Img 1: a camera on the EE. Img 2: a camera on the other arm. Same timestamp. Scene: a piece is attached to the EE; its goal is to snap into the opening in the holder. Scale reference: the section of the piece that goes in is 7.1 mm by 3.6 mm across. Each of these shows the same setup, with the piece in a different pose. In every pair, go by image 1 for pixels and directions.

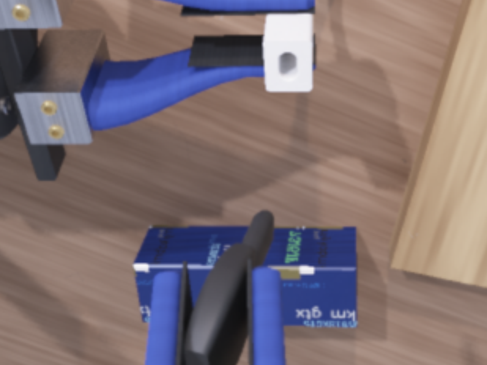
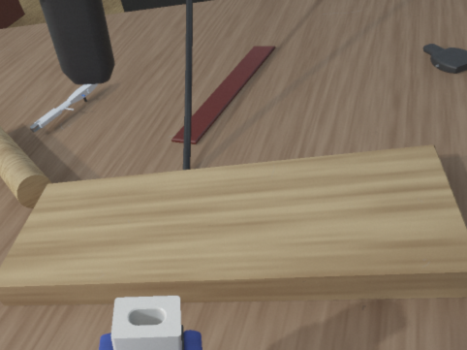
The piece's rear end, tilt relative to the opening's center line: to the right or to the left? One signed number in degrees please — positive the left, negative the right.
+14
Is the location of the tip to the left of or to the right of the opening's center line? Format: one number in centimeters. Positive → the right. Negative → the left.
-0.18
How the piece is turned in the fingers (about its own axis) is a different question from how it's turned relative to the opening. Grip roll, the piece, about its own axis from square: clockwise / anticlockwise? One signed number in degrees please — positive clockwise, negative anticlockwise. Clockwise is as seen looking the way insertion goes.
+1
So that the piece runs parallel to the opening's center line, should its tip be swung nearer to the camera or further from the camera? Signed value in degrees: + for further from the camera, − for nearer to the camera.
-2
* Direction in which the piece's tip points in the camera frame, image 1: [0.29, -0.55, 0.78]
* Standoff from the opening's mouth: 5.25 cm

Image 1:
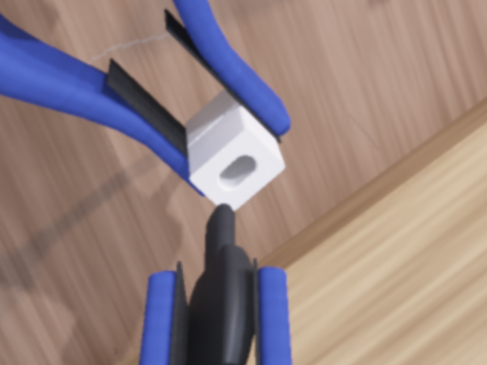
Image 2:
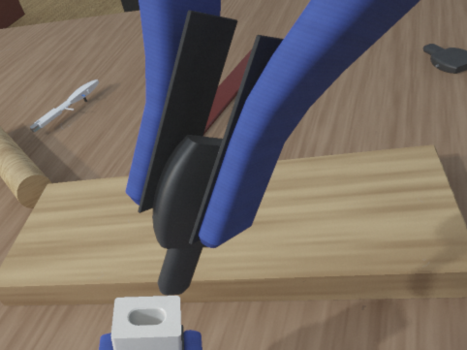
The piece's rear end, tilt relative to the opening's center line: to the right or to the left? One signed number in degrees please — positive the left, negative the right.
+8
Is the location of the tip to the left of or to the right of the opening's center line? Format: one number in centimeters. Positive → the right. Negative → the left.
-0.43
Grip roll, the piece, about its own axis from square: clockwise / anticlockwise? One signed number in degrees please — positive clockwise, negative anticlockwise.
+29
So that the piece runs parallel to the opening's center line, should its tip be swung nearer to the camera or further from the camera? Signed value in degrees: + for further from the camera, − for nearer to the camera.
+18
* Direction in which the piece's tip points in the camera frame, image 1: [-0.04, -0.63, 0.78]
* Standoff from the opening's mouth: 0.72 cm

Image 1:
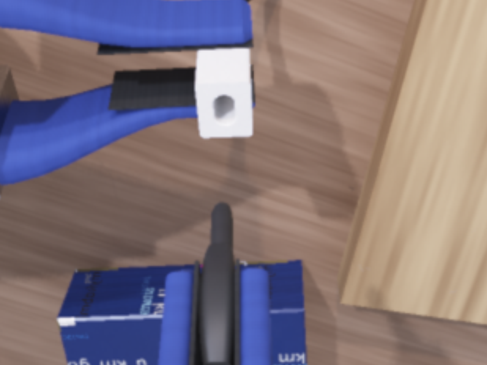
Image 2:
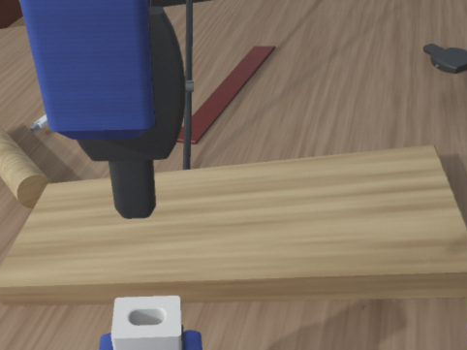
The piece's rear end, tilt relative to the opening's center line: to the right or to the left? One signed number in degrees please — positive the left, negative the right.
0
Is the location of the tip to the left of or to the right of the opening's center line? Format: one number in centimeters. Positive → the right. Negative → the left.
0.00
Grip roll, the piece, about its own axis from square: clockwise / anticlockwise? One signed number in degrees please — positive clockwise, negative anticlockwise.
0
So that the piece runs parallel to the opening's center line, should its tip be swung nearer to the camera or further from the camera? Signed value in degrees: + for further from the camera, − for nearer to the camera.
0
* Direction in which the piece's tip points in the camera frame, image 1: [-0.04, -0.63, 0.78]
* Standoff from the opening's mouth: 2.79 cm
